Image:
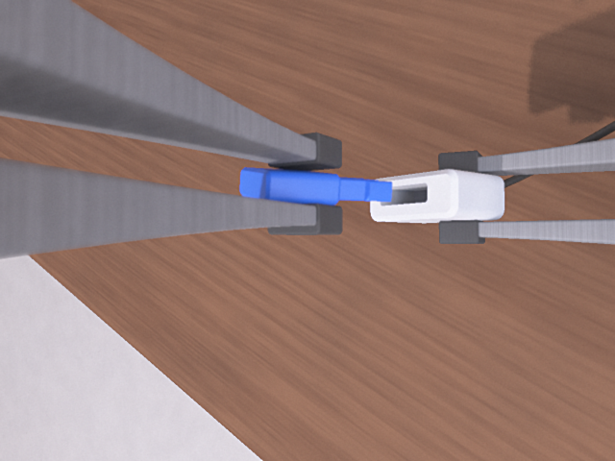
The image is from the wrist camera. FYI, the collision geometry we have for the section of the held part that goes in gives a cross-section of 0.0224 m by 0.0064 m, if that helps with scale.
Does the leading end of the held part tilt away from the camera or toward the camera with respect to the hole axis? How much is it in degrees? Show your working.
If it were straight, the held part would be seen about 45° from end-on
It's seen about 59° from end-on
Its rear end leans 59 - 45 = 14° away from the camera, so its leading end points toward the camera
Final answer: 14 degrees toward
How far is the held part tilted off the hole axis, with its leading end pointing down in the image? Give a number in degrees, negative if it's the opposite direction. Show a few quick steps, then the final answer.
Leading end at (375, 189)
30 mm back along its center line: (292, 185)
If it were straight, that would be at (304, 183)
The difference has a component of 3.9 px down in the image
At about 3.29 px/mm, that's 3.9 / 3.29 = 1.2 mm
Its rear end leans asin(1.2 / 30) = 2° that way, so its leading end points up in the image
Final answer: -2
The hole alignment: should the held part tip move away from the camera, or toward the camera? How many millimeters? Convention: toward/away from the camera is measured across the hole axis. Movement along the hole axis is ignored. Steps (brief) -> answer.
Leading end at (375, 189), hole at (402, 194)
Gap along the axis ≈ 23.2 mm
Pushed straight in, it lands at (420, 193)
Its miss has a component of 17.8 px toward the camera
Scale that way ≈ 2.11 px/mm
Offset = 17.8 / 2.11 = 8.4 mm
Final answer: 8.4 mm away
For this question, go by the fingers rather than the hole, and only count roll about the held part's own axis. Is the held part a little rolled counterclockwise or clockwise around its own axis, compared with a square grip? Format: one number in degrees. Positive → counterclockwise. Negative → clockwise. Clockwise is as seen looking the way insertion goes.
-10
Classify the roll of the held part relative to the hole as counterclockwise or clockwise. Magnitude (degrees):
10 degrees clockwise
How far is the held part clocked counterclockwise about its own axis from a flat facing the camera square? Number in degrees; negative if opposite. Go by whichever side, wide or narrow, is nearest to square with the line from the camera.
-3
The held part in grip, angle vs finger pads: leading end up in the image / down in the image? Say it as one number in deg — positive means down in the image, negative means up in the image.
0
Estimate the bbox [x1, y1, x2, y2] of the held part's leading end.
[359, 178, 392, 201]
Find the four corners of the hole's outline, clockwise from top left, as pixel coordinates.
(380, 188), (427, 182), (427, 202), (380, 206)
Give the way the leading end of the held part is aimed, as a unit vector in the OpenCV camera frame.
[0.91, 0.01, 0.41]
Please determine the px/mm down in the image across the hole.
2.7
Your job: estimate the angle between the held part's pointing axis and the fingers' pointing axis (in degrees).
34
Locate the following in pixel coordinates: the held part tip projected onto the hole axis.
(357, 191)
